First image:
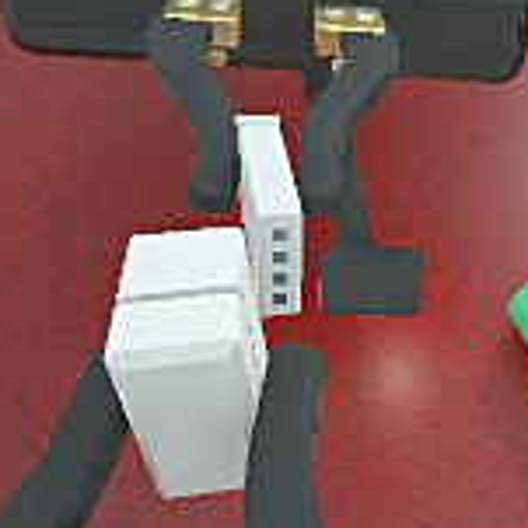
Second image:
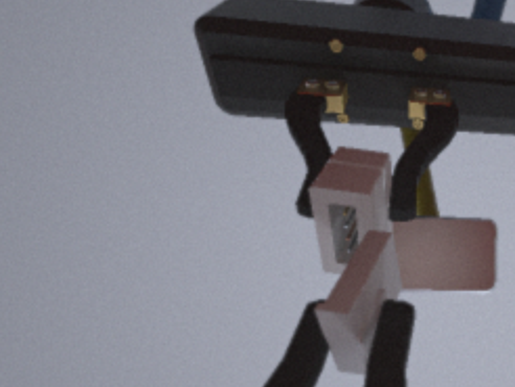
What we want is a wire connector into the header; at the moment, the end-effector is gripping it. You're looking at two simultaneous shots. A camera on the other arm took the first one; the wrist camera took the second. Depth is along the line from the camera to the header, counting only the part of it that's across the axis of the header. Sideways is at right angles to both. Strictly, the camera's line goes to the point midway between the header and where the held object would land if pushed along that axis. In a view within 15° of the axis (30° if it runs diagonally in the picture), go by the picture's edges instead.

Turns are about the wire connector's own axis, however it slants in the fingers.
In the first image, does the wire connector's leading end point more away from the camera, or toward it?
toward
